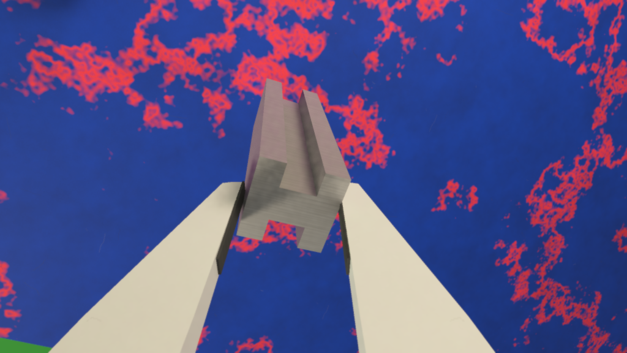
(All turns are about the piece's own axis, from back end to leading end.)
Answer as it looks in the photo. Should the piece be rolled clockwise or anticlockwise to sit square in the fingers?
Anticlockwise

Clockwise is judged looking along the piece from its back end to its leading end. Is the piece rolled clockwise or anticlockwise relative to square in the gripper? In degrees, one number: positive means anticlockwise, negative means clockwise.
-18

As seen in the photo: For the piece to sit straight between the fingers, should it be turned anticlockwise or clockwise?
Anticlockwise

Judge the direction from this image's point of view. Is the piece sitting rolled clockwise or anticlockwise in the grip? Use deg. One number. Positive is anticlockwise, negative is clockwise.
-18
